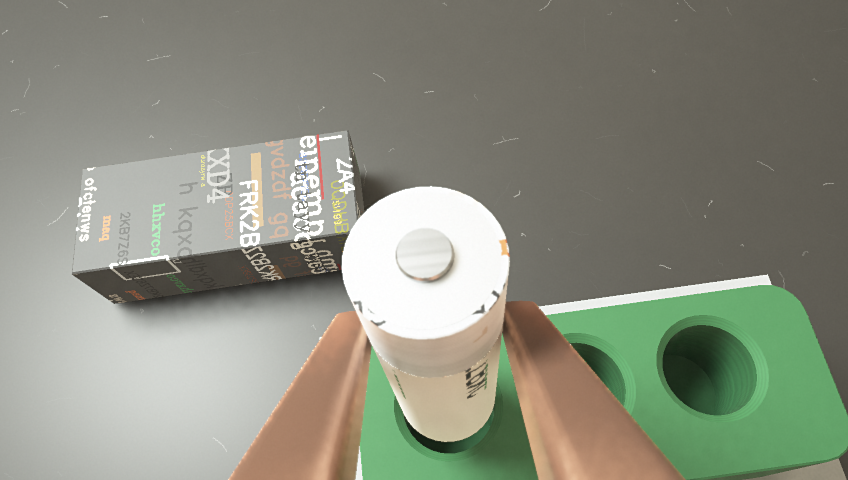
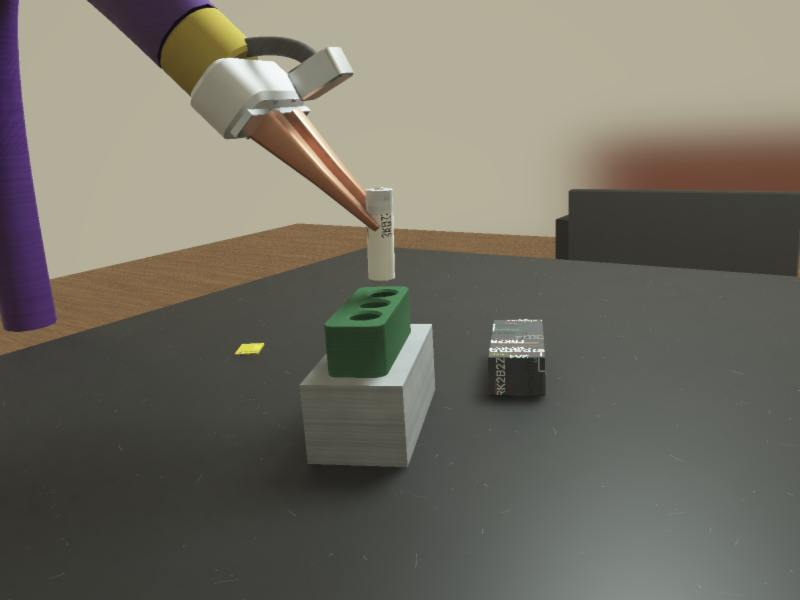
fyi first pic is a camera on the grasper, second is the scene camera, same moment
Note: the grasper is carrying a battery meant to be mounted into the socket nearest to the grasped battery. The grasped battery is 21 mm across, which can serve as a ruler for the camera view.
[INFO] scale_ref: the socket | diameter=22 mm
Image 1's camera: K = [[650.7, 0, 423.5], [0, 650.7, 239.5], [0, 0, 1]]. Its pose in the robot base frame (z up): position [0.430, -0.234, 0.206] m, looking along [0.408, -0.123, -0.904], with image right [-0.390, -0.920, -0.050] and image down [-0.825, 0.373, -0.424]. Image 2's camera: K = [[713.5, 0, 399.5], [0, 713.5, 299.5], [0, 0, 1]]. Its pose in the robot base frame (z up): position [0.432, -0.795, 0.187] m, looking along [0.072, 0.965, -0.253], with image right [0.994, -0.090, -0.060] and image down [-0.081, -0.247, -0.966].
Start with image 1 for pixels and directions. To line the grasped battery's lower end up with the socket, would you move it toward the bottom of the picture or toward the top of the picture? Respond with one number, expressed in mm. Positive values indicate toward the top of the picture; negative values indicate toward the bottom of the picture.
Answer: -0.1
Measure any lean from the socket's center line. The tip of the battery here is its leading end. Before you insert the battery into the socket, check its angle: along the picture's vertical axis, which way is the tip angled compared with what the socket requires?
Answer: Down
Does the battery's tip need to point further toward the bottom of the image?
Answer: No
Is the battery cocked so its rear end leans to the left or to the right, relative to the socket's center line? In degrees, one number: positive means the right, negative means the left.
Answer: -1
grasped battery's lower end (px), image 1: [447, 393]
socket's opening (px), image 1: [448, 404]
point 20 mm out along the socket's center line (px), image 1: [446, 385]
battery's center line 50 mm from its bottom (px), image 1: [434, 313]
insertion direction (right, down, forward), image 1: [0.05, 0.42, 0.90]
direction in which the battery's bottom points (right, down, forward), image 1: [0.07, 0.45, 0.89]
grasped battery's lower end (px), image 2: [381, 278]
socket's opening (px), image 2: [382, 293]
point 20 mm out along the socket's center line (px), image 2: [380, 268]
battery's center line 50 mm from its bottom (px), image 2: [379, 215]
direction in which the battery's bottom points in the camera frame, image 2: [0.02, 0.97, 0.24]
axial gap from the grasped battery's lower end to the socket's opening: 12.2 mm
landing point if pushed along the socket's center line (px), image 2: [382, 293]
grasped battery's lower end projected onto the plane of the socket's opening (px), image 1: [448, 403]
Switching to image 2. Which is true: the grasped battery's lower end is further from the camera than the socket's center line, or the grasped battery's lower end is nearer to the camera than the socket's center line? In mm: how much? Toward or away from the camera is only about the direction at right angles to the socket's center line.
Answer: 0.0 mm
